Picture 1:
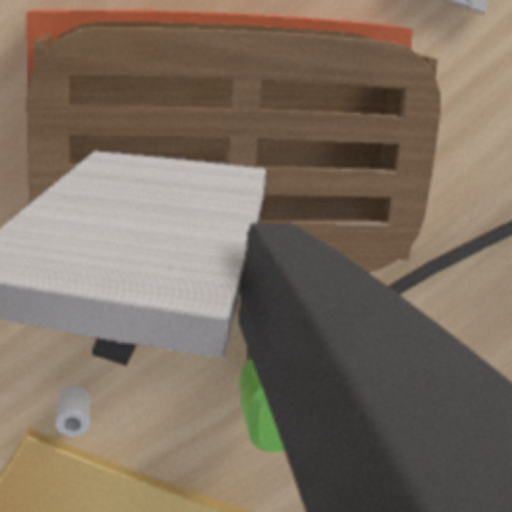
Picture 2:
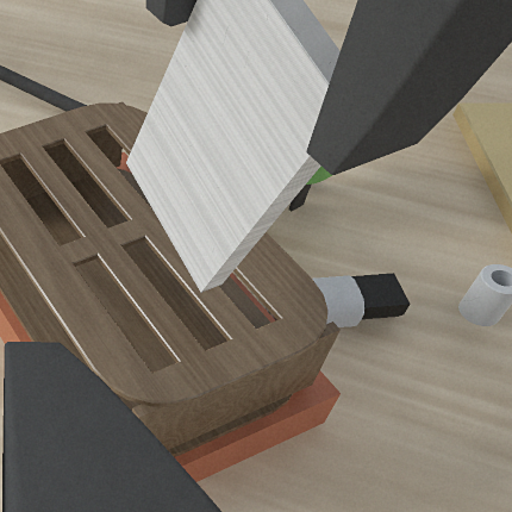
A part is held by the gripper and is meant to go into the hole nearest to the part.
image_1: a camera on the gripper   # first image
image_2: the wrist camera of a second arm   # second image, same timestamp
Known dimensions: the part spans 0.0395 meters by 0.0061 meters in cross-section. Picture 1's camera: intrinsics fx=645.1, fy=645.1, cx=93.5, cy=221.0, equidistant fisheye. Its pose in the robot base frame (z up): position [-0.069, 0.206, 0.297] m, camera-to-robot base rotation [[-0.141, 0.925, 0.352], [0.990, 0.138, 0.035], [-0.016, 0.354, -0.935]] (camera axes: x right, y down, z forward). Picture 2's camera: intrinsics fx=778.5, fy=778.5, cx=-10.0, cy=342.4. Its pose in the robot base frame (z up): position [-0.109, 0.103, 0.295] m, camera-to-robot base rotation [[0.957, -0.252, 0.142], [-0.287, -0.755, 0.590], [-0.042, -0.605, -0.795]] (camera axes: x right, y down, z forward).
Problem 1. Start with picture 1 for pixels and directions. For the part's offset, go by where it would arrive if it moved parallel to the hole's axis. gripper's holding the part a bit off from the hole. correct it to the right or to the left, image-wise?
to the left

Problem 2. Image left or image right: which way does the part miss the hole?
Image right
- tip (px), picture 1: (177, 172)
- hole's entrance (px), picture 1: (149, 151)
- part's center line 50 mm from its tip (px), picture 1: (116, 261)
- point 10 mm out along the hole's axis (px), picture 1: (152, 161)
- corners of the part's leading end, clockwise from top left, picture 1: (95, 151), (265, 168), (262, 194), (94, 176)
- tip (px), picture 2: (172, 222)
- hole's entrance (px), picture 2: (173, 289)
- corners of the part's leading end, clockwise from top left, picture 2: (125, 163), (146, 156), (221, 284), (200, 292)
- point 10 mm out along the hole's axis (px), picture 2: (179, 263)
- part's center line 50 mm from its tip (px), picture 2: (254, 87)
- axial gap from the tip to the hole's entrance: 20.5 mm
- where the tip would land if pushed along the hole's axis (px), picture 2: (161, 277)
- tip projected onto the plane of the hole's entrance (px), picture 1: (169, 149)

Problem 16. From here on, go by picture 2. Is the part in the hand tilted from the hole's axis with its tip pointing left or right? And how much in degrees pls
left, 12 degrees

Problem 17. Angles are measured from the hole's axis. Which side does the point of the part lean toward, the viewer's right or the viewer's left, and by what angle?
The viewer's left, 12°
